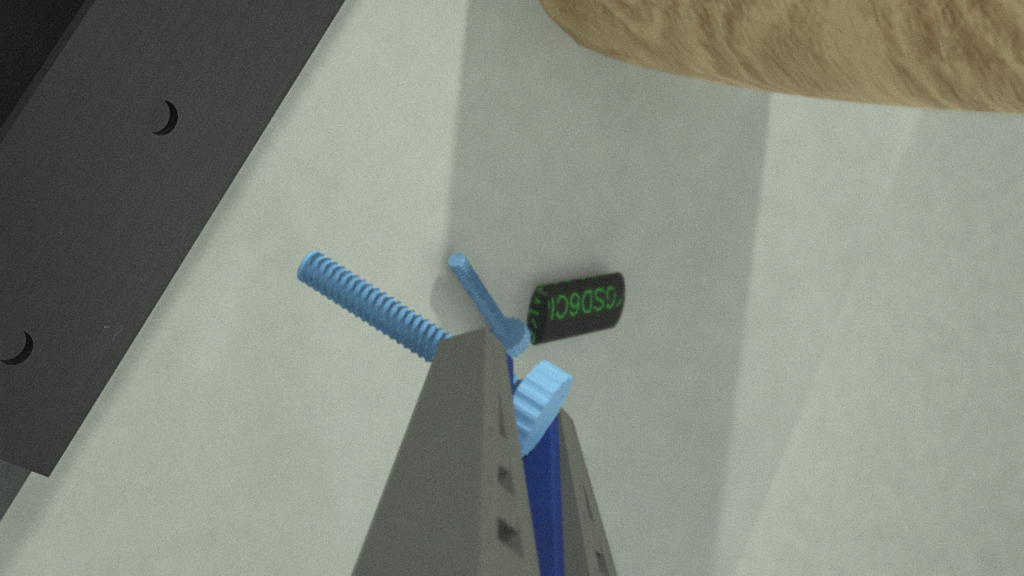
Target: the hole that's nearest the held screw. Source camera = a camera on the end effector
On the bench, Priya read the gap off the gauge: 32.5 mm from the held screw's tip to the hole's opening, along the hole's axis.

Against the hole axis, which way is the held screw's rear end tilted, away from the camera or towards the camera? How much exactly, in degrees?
away, 25 degrees

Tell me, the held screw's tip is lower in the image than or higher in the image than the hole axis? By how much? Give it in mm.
lower, 9.2 mm

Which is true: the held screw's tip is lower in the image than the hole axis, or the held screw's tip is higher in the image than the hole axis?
lower

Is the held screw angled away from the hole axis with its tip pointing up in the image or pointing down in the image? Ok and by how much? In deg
up, 9 degrees

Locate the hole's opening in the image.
x=162, y=117

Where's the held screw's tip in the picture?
x=307, y=264

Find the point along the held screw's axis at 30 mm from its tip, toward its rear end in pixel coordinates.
x=538, y=410

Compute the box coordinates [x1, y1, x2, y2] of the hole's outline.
[146, 100, 177, 135]

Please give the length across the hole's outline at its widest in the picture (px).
36 px

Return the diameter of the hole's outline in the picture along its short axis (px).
31 px

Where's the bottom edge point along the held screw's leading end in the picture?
x=298, y=279

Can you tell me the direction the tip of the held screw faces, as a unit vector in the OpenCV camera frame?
[-0.83, -0.50, 0.24]

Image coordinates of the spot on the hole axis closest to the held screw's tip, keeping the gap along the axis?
x=324, y=179

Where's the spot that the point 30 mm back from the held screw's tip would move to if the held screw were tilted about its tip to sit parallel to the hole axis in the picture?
x=506, y=355
